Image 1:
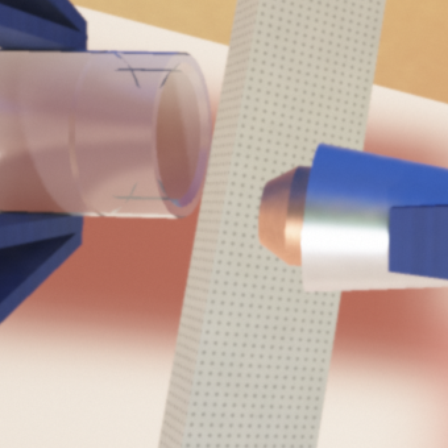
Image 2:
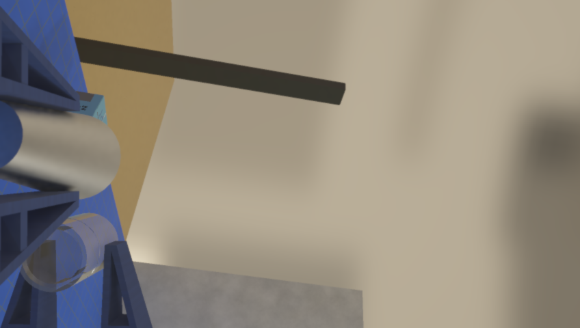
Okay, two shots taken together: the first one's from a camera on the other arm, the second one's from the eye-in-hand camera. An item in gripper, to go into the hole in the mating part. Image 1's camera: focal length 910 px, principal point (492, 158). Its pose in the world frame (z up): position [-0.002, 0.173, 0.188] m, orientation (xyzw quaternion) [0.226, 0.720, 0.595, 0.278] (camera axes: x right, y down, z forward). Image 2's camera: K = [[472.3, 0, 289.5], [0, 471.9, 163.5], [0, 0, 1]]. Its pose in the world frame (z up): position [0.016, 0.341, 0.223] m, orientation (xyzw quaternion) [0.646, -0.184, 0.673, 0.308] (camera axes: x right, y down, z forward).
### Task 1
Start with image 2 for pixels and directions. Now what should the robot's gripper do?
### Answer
Tilt the item's rear end 4° toward the bottom of the picture and 5° away from the viewer, pivoting on its tip. Move the item 24.2 mm toward the bottom of the picture and 16.1 mm away from the viewer. Then slide it straight in.
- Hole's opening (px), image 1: (184, 135)
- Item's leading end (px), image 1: (264, 212)
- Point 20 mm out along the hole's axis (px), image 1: (355, 139)
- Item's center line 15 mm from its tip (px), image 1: (367, 221)
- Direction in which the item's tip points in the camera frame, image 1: [-0.99, -0.09, -0.06]
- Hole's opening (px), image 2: (51, 257)
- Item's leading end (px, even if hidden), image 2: (87, 159)
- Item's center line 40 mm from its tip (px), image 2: (7, 140)
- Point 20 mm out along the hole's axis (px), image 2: (7, 274)
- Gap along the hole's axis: 2.2 mm
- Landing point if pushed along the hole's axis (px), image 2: (91, 159)
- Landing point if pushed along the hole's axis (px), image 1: (250, 212)
